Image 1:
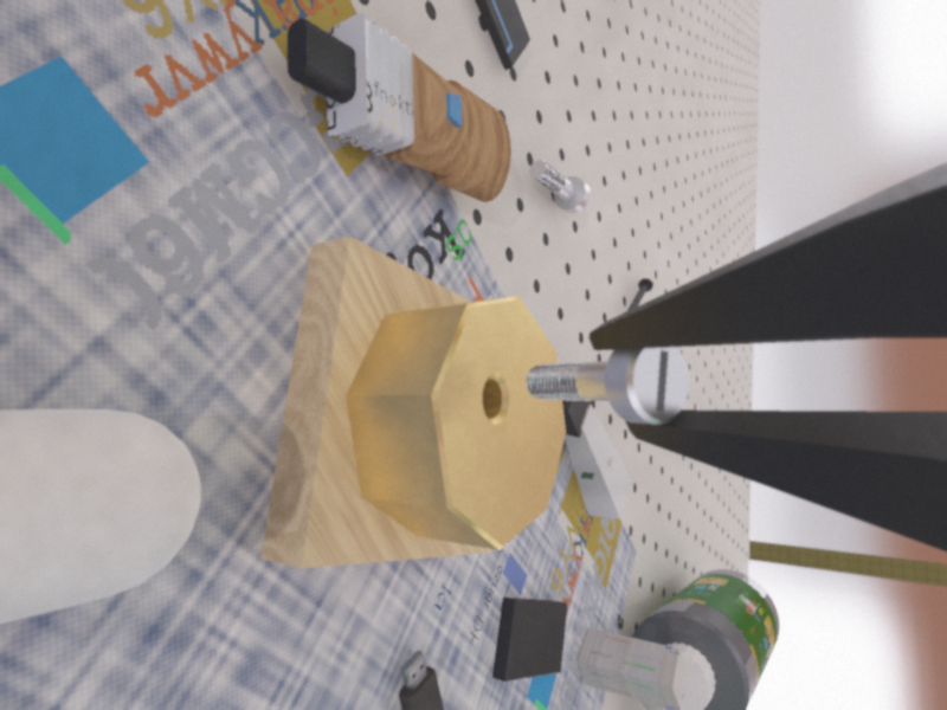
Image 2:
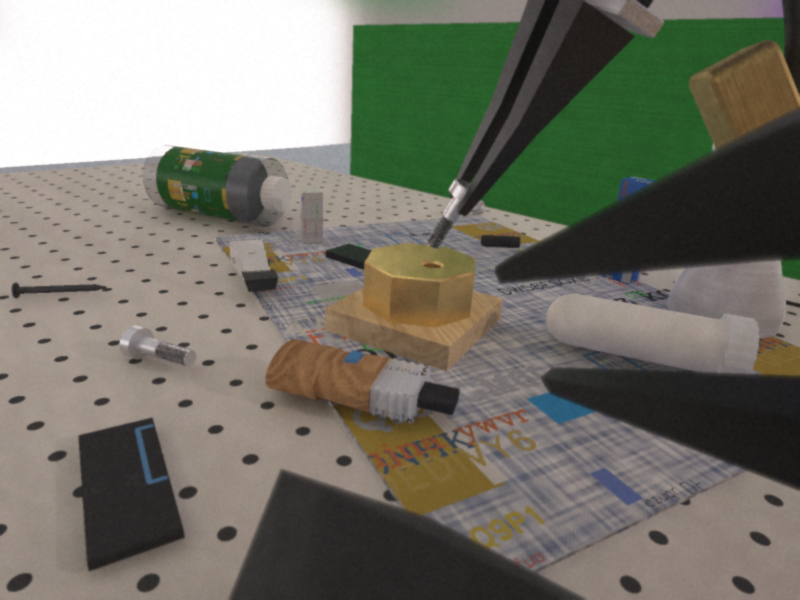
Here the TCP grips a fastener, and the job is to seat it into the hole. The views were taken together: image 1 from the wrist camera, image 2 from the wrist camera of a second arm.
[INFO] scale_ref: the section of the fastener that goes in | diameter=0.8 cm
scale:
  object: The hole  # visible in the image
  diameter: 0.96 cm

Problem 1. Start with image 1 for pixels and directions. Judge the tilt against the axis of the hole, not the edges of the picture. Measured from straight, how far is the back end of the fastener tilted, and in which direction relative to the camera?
26°, toward the camera
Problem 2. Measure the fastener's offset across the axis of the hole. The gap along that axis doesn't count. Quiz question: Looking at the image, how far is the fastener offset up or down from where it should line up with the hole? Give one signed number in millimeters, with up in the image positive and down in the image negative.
+4 mm
